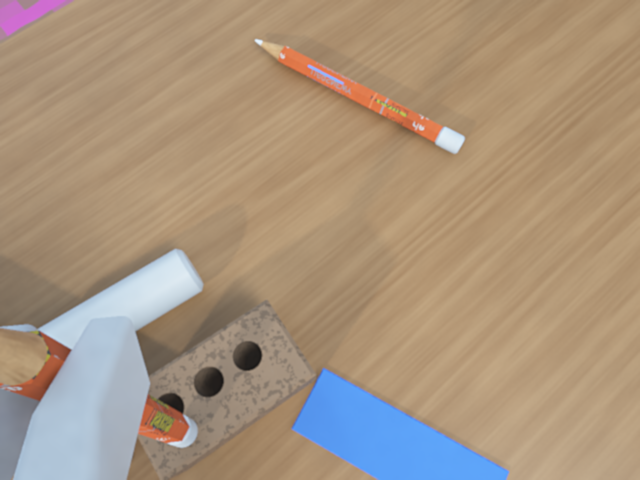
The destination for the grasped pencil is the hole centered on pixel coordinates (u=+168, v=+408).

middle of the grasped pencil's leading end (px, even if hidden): (184, 432)
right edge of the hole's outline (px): (184, 408)
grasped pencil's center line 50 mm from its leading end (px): (137, 411)
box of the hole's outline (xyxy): [153, 392, 184, 424]
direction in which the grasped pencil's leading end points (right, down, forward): [-0.01, 0.45, 0.89]
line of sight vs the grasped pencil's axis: 15.4°
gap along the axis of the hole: 3.2 mm
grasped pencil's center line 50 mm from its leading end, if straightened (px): (133, 443)
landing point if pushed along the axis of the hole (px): (186, 432)
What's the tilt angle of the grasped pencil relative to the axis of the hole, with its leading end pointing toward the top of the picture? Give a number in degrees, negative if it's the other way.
-8.8
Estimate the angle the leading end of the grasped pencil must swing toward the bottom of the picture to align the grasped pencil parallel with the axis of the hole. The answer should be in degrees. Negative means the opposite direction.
-8.8
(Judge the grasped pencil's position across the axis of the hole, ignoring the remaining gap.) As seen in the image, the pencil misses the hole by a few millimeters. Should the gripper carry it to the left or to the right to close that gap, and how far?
To the left, 7.0 mm
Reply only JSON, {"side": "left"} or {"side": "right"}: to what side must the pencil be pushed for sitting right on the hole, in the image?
{"side": "left"}
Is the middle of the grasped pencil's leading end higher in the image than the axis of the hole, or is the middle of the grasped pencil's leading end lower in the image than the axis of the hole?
lower
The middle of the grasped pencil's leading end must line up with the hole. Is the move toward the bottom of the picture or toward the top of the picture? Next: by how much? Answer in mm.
up, 7.9 mm
